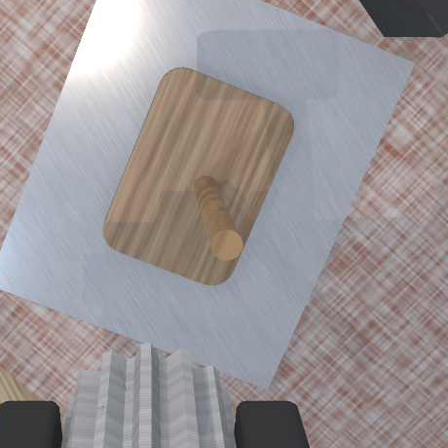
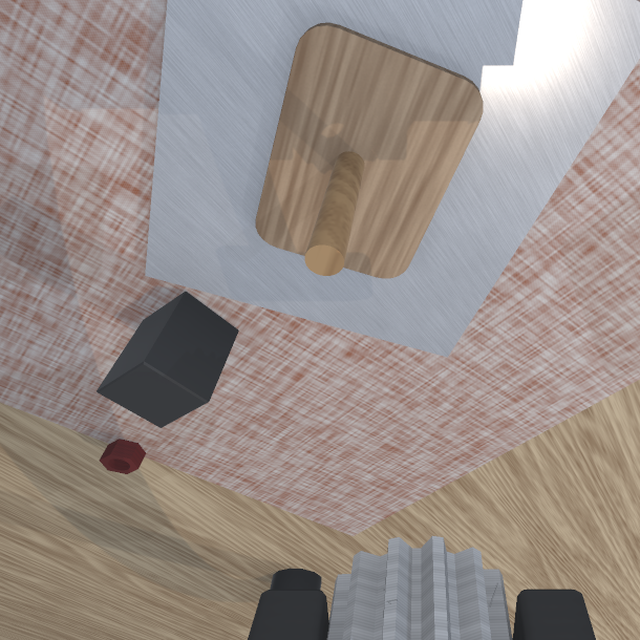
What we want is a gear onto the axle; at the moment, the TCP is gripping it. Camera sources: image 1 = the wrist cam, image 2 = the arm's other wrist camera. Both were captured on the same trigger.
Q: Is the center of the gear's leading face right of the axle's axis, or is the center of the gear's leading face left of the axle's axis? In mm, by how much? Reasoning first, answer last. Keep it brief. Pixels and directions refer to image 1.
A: Leading end at (149, 403), axle at (226, 245)
Gap along the axis ≈ 71.9 mm
Pushed straight on, it lands at (148, 220)
Its miss has a component of 71.7 px left
Scale that way ≈ 3.07 px/mm
Offset = 71.7 / 3.07 = 23.4 mm
Answer: 23.4 mm left
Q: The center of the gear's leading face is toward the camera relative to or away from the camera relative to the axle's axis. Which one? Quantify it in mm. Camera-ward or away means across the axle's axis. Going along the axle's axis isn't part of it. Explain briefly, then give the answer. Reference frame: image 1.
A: Image 1: leading end at (149, 403), axle at (226, 245)
Image 2: leading end at (420, 595), axle at (324, 260)
Let g be the gap along the axis, d the offset away from image 1's camera, and s the offset to the right in image 1
s ≈ -23.4 mm
In image 1 it looks 18.6 mm out along the axis: 0.46 g + 0.87 d + 0.14 s = 18.6
In image 2 it looks 45.9 mm out along the axis: 0.64 g - 0.67 d + 0.38 s = 45.9
Solving: g = 72.1 mm, d = -13.0 mm
Answer: 13.0 mm toward
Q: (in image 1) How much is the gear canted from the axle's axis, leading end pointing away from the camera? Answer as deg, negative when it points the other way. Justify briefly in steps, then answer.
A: If it were straight, the gear would be seen about 42° from end-on
It's seen about 55° from end-on
Its back end leans 55 - 42 = 13° away from the camera, so its leading end points toward the camera
Answer: -13
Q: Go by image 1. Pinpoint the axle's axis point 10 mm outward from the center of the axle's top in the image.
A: (232, 260)
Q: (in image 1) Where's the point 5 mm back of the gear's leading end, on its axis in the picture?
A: (149, 436)
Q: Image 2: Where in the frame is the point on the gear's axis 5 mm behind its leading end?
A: (419, 632)
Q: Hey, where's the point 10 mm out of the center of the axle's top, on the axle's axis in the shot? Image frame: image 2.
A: (317, 285)
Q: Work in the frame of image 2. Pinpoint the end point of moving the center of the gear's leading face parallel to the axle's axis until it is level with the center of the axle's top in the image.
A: (420, 284)
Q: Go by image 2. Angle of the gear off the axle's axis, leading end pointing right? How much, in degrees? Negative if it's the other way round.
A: 2
